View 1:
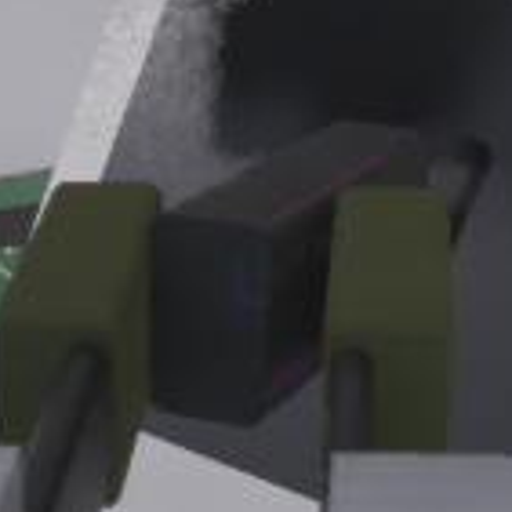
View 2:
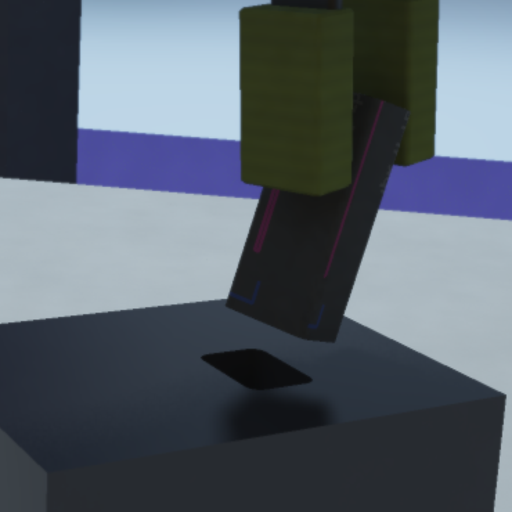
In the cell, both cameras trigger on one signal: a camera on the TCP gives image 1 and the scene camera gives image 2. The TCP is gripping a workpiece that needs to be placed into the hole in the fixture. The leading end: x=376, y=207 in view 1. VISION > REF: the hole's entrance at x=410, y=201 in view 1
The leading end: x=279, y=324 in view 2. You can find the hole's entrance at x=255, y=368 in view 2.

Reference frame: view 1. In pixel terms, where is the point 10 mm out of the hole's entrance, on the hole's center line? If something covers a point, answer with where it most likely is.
x=403, y=238

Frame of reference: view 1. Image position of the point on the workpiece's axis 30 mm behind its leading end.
x=248, y=292

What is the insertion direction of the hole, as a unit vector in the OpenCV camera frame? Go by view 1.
[0.08, -0.26, 0.96]

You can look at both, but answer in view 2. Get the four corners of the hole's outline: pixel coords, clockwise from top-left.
x=195, y=355, x=258, y=347, x=318, y=381, x=252, y=391

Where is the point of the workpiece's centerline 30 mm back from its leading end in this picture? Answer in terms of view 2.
x=338, y=142

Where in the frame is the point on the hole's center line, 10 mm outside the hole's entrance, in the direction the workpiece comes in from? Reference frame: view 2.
x=259, y=308

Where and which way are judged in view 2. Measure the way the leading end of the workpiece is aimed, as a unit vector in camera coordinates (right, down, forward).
[-0.30, 0.95, 0.09]

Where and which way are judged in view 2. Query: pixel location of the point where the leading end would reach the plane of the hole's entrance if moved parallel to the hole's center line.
x=276, y=367

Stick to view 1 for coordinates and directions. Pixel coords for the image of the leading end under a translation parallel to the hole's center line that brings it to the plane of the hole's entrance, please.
x=382, y=181

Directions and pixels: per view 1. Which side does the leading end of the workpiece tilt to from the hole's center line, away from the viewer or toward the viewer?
away

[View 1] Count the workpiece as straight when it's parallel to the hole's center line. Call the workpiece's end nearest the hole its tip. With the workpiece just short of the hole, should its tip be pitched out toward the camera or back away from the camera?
Out toward the camera

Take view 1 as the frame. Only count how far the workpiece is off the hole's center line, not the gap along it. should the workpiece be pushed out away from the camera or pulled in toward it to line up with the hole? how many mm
pushed out away from the camera, 1.5 mm

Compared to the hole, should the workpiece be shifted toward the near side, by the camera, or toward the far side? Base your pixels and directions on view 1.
Toward the far side, 1.5 mm.

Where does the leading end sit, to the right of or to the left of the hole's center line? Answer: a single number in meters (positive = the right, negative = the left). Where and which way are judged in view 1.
-0.0032

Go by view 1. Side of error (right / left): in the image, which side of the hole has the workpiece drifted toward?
Left

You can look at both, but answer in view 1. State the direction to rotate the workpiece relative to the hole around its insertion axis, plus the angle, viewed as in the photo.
clockwise, 20.5°

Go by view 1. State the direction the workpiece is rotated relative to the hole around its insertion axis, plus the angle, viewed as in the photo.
counterclockwise, 20.5°

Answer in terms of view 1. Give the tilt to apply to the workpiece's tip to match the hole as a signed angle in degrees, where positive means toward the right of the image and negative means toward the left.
-16.5°

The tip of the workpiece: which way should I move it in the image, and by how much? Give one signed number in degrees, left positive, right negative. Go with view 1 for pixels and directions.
16.5°

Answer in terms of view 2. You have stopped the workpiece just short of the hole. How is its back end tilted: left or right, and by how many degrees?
Right, 14.1°
